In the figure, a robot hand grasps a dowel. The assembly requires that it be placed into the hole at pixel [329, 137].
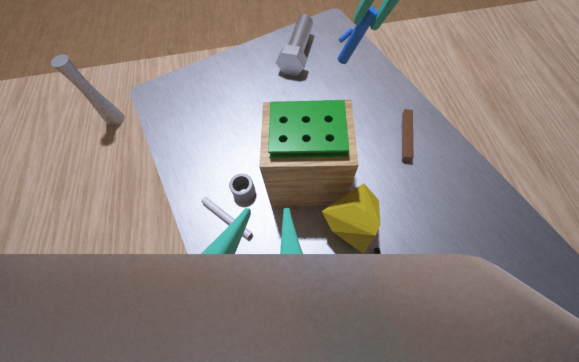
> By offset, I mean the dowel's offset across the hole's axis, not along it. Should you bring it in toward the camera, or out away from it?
Out away from it
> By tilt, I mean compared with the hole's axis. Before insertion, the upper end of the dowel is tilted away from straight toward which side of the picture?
Right
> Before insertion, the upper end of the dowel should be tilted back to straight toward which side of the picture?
Left
